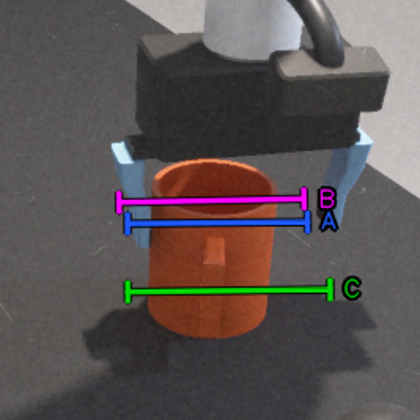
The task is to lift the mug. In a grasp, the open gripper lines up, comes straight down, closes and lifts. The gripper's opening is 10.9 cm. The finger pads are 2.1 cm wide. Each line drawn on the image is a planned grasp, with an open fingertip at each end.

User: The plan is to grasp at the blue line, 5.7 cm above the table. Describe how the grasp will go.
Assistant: It's held firmly, and lifts cleanly.
